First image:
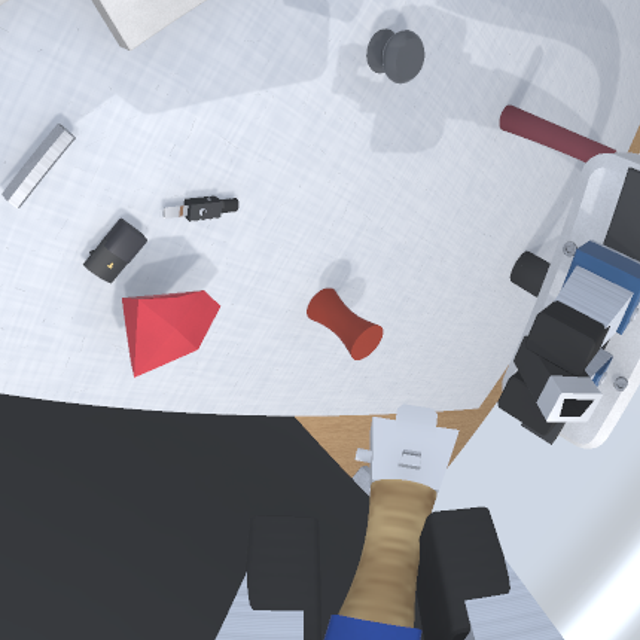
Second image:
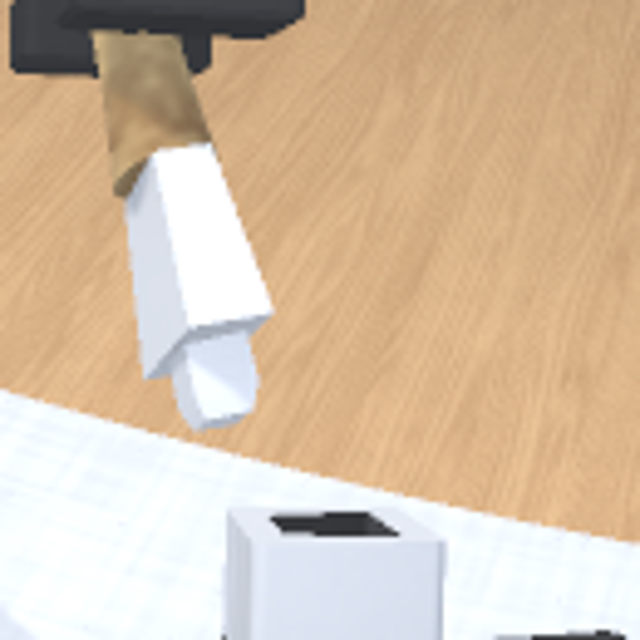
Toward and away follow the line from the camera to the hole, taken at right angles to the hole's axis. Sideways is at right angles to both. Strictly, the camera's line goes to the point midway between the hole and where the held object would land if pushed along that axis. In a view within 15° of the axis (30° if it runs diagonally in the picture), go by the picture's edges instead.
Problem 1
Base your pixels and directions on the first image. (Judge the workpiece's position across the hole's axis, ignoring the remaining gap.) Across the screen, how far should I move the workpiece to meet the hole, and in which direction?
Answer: 31.2 mm to the right

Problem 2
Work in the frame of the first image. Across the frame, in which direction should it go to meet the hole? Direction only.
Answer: right

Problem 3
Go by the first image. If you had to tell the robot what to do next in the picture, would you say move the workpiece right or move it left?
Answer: I'd say move it right.

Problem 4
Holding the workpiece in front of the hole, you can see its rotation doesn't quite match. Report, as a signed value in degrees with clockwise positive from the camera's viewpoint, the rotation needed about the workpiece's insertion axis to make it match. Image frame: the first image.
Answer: +9 degrees

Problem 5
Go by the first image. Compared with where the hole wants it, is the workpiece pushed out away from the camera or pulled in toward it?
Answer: Pulled in

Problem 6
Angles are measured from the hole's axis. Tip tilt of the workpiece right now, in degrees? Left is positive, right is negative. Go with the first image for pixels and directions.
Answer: -19°
